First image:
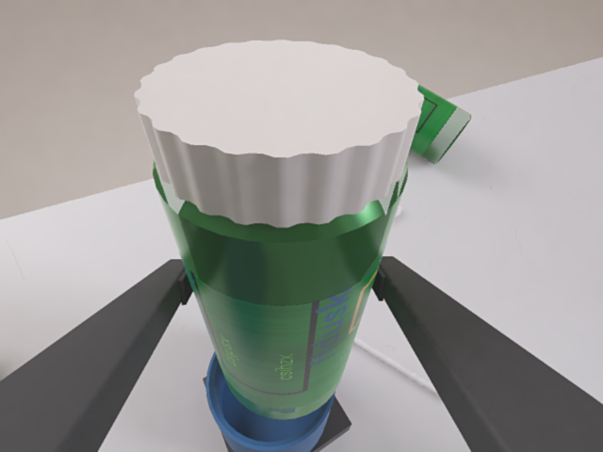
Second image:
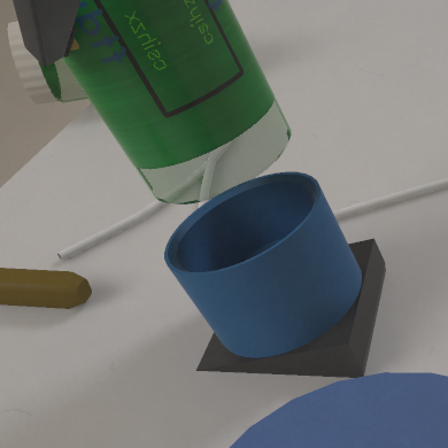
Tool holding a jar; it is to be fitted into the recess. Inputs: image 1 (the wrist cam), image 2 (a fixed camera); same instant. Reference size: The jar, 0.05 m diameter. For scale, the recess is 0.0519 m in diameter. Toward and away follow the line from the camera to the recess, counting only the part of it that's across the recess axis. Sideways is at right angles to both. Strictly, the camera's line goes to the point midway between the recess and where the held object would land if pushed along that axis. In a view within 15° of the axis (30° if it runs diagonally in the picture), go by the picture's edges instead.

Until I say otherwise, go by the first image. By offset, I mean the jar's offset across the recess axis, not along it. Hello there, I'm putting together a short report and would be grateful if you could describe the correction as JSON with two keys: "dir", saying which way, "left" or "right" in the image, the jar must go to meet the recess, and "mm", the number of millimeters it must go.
{"dir": "left", "mm": 5.7}
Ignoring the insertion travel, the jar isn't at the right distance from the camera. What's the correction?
Bring it closer to the camera.
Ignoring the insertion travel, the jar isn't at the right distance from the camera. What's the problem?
It's too far from the camera.
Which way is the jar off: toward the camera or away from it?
Away from the camera, 0.8 mm.
